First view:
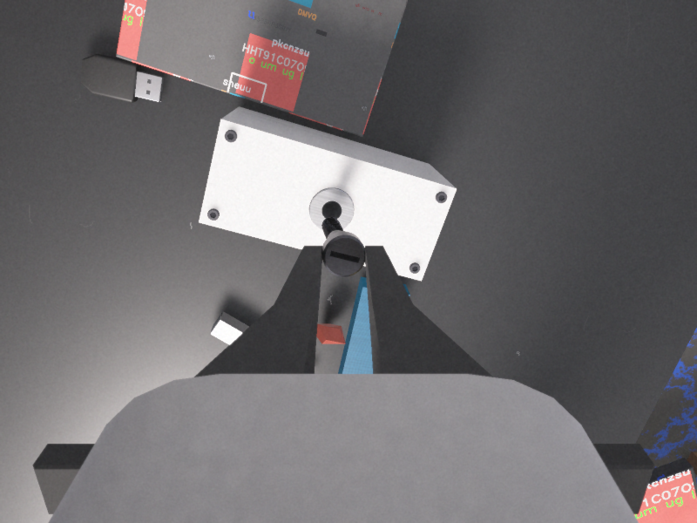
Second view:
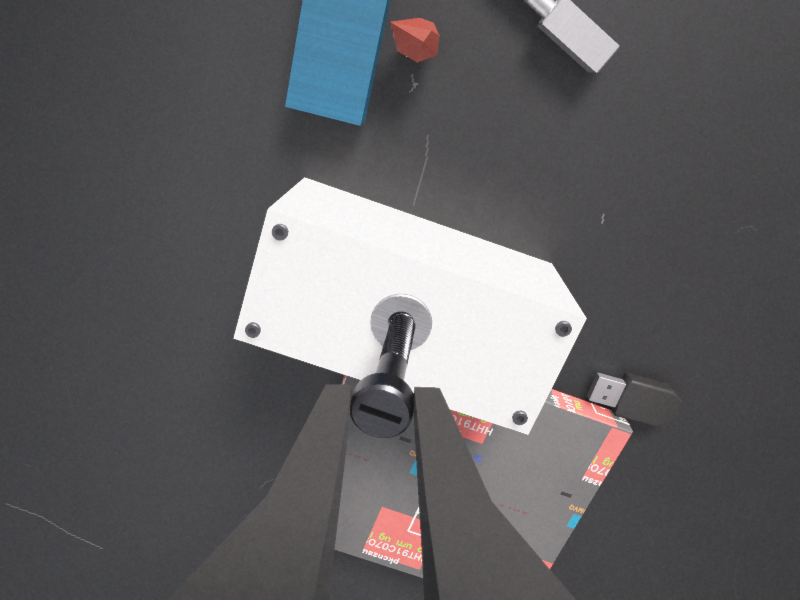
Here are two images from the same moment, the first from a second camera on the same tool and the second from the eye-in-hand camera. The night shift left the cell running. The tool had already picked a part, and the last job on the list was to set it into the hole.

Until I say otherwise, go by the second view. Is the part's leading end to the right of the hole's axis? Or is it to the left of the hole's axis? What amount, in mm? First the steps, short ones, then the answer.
Tip at [402, 324], hole at [401, 324]
Gap along the axis ≈ 9.1 mm
Pushed straight in, it lands at [404, 313]
Its miss has a component of 1.9 px right
Scale that way ≈ 3.12 px/mm
Offset = 1.9 / 3.12 = 0.6 mm
So: Right, 0.6 mm
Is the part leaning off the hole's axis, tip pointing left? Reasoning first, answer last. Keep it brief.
Tip at [402, 324]
30 mm back along its center line: [389, 376]
If it were straight, that would be at [398, 370]
The difference has a component of 7.6 px left
At about 3.85 px/mm, that's 7.6 / 3.85 = 2.0 mm
Its tail end leans asin(2.0 / 30) = 4° that way, so its tip points right
So: No
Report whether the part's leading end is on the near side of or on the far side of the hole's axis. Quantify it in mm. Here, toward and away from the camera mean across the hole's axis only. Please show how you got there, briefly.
The second view: tip at [402, 324], hole at [401, 324]
The first view: tip at [330, 225], hole at [331, 210]
Let g be the gap along the axis, d the offset away from the second view's camera, and s the offset to the right in the second view
s ≈ 0.6 mm
In the second view it looks 0.0 mm out along the axis: 0.4 g + 0.92 d = 0.0
In the first view it looks 6.1 mm out along the axis: 0.27 g - 0.95 d - 0.17 s = 6.1
Solving: g = 9.1 mm, d = -3.9 mm
So: Near side, 3.9 mm
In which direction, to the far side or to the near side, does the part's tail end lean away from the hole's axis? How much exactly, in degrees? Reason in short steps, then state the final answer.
If it were straight, the part would be seen about 23° from end-on
It's seen about 28° from end-on
Its tail end leans 28 - 23 = 5° to the far side, so its tip points to the near side
So: Far side, 5 deg
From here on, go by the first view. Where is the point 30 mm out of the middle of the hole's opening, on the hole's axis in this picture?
[334, 231]
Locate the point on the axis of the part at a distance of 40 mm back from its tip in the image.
[342, 251]
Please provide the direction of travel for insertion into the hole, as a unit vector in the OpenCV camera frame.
[-0.06, -0.36, 0.93]
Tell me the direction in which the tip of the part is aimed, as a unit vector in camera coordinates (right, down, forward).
[-0.13, -0.30, 0.95]
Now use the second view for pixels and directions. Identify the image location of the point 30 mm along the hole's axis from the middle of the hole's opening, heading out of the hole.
[396, 367]
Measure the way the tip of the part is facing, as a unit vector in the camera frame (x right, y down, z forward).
[0.13, -0.41, 0.90]
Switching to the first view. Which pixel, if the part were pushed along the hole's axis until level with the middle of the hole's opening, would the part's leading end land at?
[330, 219]
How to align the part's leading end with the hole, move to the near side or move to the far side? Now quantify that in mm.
Near side, 3.7 mm
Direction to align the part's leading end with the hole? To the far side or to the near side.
Near side
